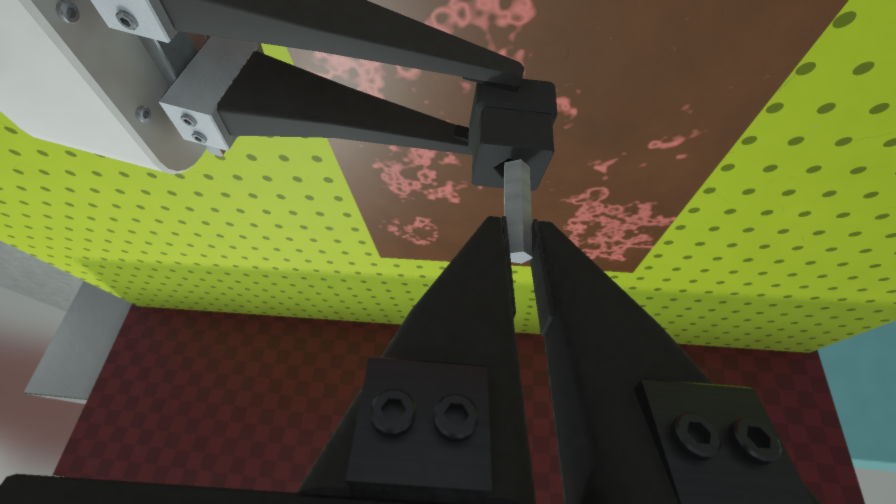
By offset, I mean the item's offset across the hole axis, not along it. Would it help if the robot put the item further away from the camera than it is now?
Yes

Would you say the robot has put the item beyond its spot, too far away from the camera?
No

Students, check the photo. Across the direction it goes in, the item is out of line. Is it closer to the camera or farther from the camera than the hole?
Closer

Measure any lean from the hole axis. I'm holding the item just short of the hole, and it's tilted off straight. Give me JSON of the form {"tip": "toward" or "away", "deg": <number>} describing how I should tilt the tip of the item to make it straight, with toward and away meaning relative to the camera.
{"tip": "away", "deg": 3}

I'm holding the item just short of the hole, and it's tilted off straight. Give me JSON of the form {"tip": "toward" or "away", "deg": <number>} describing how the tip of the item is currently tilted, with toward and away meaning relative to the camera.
{"tip": "toward", "deg": 3}

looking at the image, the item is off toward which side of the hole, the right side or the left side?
the right side

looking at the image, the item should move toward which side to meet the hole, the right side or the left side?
the left side

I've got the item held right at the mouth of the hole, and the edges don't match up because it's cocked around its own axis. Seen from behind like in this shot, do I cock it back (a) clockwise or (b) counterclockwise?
b

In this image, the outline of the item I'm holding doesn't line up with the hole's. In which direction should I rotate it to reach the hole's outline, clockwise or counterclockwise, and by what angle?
Counterclockwise, 26°.

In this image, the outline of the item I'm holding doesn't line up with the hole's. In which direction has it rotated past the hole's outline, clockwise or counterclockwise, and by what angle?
Clockwise, 26°.
